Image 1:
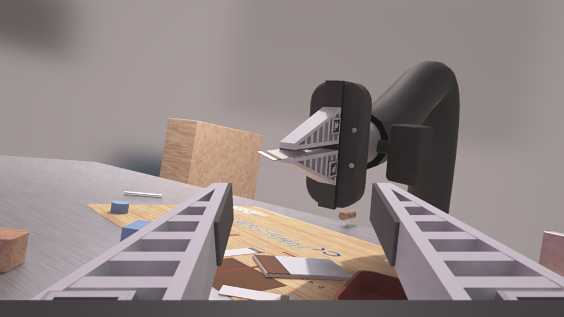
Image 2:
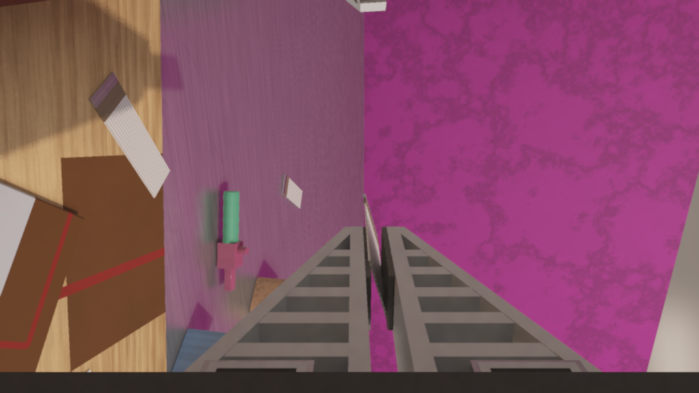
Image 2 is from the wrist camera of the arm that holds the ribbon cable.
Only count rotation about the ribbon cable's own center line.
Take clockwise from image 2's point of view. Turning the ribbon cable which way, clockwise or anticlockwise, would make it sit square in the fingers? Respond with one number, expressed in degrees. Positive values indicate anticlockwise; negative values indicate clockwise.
-15.9
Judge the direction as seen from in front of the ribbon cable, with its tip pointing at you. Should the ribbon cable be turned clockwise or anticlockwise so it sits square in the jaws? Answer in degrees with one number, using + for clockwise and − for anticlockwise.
-15.9
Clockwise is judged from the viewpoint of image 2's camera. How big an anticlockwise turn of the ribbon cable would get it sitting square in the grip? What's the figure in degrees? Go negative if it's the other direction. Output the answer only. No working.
-15.9
